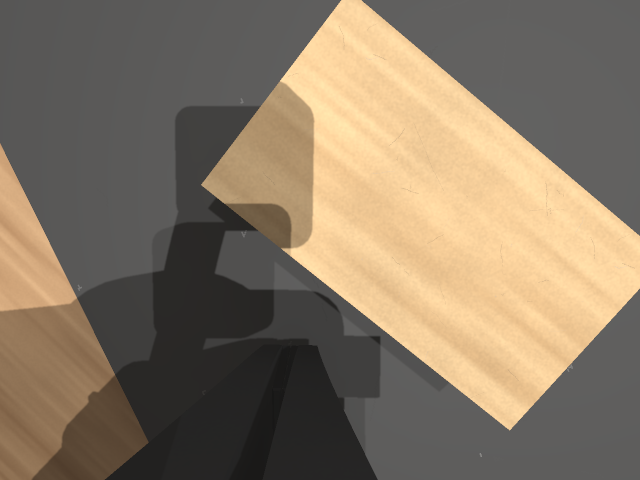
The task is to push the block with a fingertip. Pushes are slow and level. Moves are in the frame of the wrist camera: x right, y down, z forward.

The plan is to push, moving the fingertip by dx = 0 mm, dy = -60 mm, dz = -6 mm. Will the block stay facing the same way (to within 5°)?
No

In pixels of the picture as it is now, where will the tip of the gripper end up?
(289, 164)

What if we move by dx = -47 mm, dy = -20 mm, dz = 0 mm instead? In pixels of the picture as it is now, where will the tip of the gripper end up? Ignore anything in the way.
(136, 299)
